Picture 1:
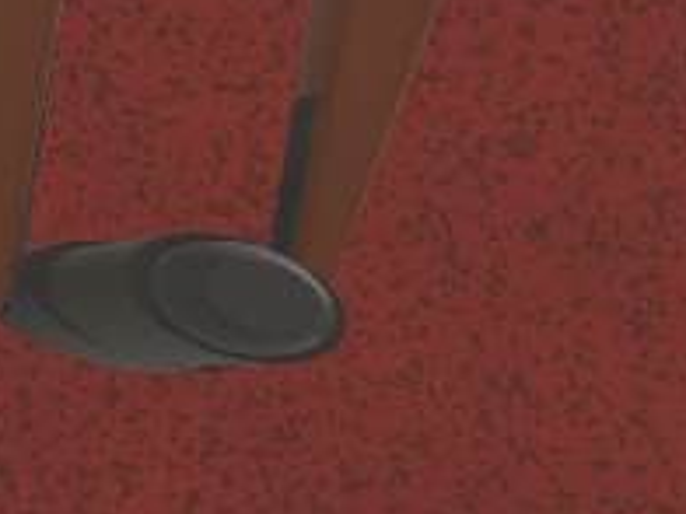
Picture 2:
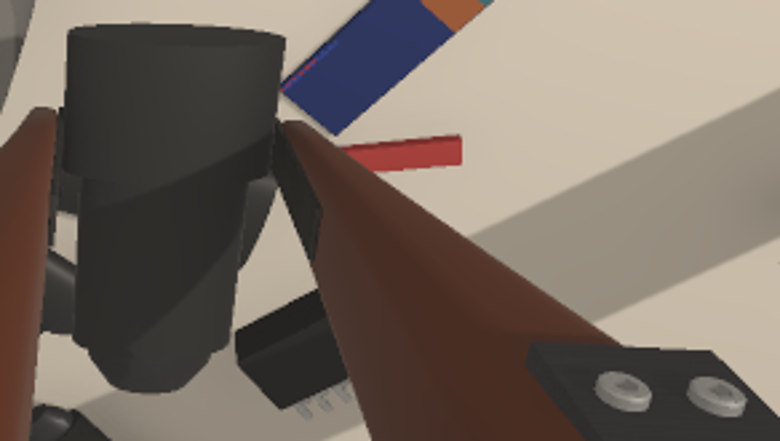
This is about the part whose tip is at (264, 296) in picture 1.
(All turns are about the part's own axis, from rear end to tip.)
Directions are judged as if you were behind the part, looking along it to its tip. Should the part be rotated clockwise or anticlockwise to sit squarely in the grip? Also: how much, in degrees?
Clockwise, 5°

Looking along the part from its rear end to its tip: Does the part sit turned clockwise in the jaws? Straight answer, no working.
No
